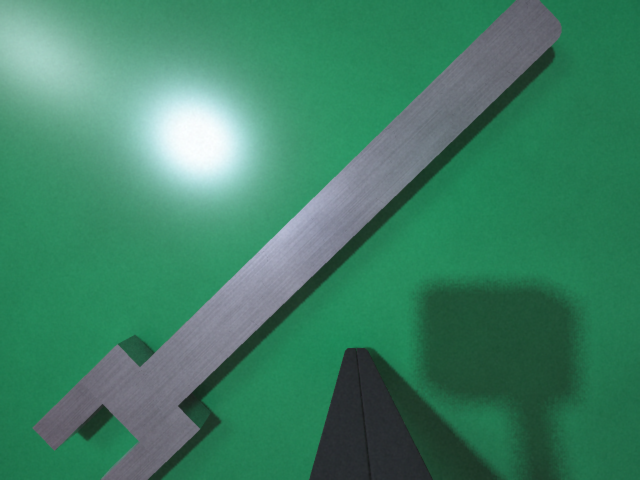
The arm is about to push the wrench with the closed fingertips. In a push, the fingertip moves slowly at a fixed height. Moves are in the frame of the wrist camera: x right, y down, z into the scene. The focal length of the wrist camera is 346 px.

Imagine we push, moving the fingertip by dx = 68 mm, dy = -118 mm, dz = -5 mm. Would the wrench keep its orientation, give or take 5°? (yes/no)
yes

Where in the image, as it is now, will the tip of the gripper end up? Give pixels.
(549, 26)

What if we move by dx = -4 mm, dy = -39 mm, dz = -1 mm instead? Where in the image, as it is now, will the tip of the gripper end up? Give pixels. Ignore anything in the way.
(344, 247)

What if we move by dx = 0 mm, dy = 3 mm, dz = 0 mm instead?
(356, 361)

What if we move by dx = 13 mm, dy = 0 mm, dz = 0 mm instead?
(391, 352)

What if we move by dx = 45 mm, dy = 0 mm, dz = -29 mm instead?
(523, 384)
